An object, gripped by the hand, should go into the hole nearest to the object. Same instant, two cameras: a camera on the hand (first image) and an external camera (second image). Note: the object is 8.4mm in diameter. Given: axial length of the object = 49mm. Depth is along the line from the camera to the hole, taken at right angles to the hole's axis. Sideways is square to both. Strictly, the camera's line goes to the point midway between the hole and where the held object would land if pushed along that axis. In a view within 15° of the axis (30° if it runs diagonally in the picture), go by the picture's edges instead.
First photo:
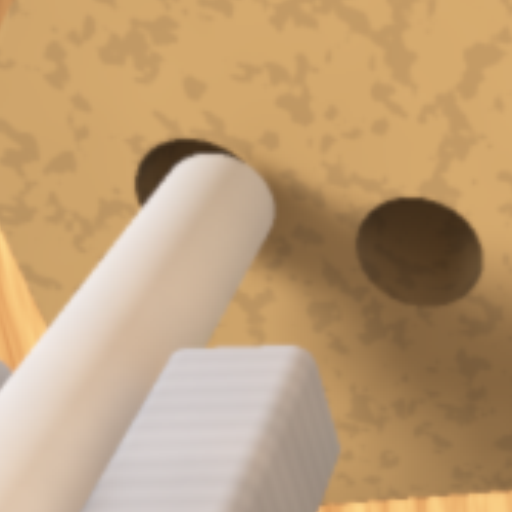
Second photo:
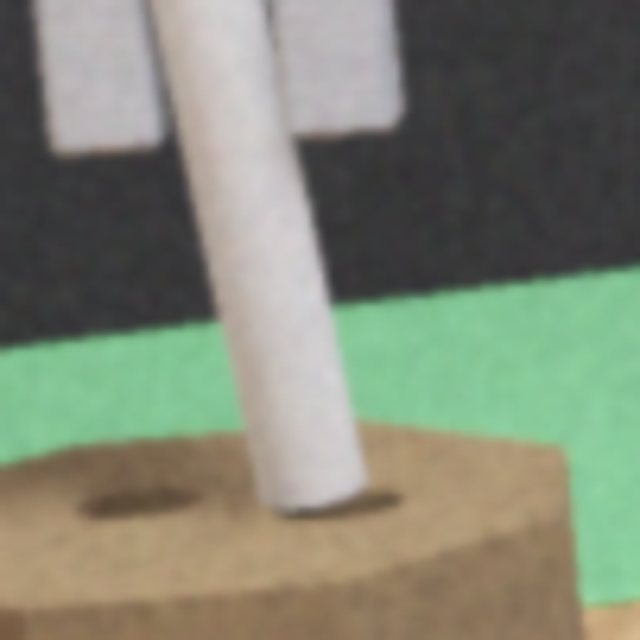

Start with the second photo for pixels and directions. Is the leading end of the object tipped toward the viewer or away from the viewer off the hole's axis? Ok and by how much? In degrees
Away, 5°
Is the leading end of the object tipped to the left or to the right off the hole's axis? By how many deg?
Right, 6°
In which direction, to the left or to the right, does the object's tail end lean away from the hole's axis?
Left
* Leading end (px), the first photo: (219, 204)
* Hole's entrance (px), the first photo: (201, 198)
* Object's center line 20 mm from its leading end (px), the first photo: (140, 323)
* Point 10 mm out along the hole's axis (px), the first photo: (156, 263)
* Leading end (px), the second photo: (312, 490)
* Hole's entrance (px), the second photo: (338, 504)
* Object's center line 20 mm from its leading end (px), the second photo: (260, 248)
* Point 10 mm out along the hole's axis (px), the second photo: (325, 380)
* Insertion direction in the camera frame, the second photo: [0.07, 0.95, 0.29]
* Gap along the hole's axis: 1 mm
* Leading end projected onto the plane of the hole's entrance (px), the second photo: (314, 506)
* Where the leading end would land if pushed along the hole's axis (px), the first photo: (224, 196)
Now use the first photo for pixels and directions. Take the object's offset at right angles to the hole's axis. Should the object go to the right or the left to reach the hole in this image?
The left
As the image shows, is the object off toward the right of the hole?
Yes
